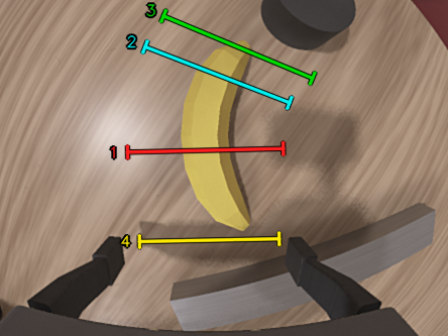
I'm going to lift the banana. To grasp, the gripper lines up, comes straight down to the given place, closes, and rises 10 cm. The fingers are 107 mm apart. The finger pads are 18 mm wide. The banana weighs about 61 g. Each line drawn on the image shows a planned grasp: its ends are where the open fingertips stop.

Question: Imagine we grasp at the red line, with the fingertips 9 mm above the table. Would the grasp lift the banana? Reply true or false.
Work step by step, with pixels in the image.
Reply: Open fingertips: (127, 152) and (283, 148)
Way in: clear.
The fingers overlap it by 17 mm from their tips.
Width at the pads: 31 mm
Once gripped, the pads press on it about 5° from head-on.
Weight: about 61 g
Center of mass: (215, 135), 9 mm horizontally from the middle of where it's gripped
The pads can hold that.
Answer: true
